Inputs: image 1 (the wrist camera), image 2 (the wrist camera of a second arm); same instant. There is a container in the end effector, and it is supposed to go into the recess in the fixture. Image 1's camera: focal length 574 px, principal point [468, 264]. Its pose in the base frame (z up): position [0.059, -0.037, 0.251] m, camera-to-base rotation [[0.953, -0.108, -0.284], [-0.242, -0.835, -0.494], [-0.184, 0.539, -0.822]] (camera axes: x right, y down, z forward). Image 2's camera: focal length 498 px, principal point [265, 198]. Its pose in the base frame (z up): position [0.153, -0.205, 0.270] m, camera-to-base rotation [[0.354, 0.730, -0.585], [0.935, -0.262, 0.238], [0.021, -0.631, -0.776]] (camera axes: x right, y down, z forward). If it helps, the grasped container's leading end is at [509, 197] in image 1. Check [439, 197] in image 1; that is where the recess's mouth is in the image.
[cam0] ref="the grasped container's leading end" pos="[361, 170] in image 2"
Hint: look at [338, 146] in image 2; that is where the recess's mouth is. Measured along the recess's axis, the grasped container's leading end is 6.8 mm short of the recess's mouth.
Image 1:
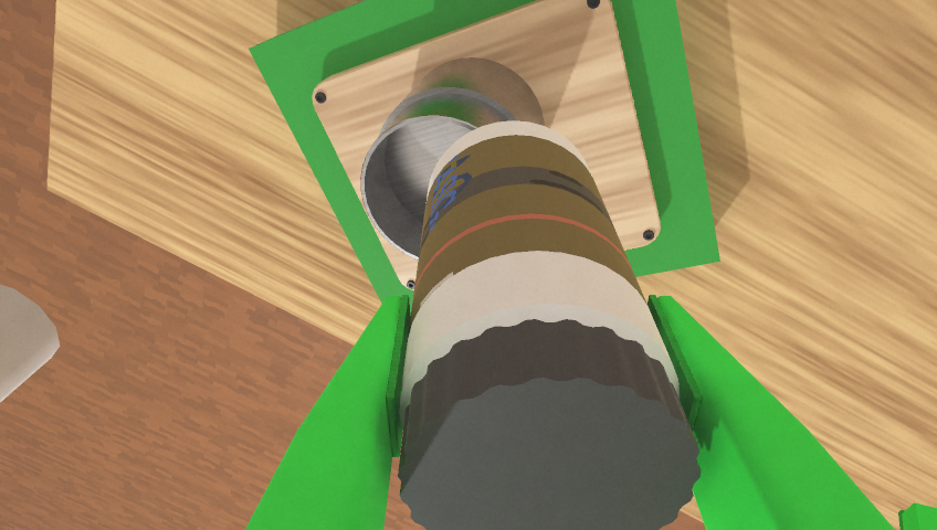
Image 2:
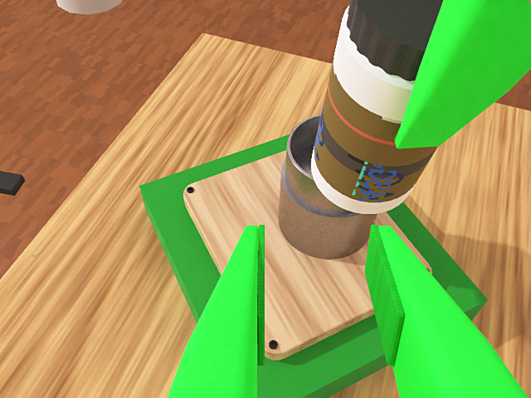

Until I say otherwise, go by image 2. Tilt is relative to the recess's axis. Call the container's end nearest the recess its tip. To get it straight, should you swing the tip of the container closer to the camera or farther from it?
closer

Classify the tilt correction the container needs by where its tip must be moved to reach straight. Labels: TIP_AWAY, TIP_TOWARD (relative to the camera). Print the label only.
TIP_TOWARD

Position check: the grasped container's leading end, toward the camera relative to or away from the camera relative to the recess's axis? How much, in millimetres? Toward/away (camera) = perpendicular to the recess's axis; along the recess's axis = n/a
Toward, 19.0 mm

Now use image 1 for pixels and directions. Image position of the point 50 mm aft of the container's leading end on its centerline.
[523, 302]

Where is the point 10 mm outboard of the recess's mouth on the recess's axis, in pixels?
[432, 212]

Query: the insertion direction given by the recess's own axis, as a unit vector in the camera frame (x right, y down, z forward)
[0.18, -0.54, 0.82]

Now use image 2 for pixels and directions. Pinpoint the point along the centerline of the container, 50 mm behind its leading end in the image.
[389, 99]

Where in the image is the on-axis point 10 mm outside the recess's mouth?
[341, 132]

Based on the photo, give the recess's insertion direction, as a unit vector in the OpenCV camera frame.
[-0.02, 0.63, 0.78]

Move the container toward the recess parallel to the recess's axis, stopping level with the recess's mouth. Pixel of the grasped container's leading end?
[359, 179]

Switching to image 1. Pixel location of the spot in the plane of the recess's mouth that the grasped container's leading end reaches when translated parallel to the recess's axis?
[512, 187]

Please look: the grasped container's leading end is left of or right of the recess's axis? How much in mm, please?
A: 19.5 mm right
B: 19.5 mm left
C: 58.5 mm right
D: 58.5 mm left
A

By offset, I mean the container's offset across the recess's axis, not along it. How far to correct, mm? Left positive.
19.5 mm
